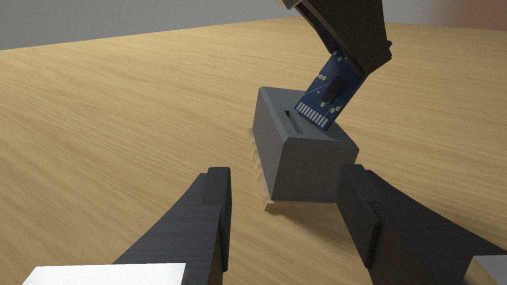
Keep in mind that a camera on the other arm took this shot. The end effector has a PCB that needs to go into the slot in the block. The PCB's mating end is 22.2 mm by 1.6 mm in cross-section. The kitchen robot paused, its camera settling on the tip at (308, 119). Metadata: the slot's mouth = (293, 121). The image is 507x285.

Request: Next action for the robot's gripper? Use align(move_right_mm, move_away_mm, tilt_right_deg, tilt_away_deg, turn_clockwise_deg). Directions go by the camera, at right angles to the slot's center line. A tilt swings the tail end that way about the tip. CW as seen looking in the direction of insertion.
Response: align(-5.9, -2.9, -22, -20, 16)
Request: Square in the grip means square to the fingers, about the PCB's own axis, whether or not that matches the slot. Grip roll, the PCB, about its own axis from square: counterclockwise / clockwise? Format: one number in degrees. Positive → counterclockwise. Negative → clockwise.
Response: 11.8
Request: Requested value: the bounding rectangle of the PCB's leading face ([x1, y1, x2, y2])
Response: [293, 108, 326, 131]
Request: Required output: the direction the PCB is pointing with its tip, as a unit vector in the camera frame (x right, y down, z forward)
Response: [-0.57, 0.81, 0.17]
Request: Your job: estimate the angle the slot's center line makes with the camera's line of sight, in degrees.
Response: 68.5 deg
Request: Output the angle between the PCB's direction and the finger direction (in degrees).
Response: 75.0 deg
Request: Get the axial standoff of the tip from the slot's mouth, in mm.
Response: 1.3 mm
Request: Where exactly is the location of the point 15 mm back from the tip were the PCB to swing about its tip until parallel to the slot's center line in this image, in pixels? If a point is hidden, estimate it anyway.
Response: (318, 83)
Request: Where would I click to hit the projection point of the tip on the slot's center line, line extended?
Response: (293, 118)
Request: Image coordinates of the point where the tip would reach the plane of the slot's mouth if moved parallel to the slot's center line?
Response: (308, 122)
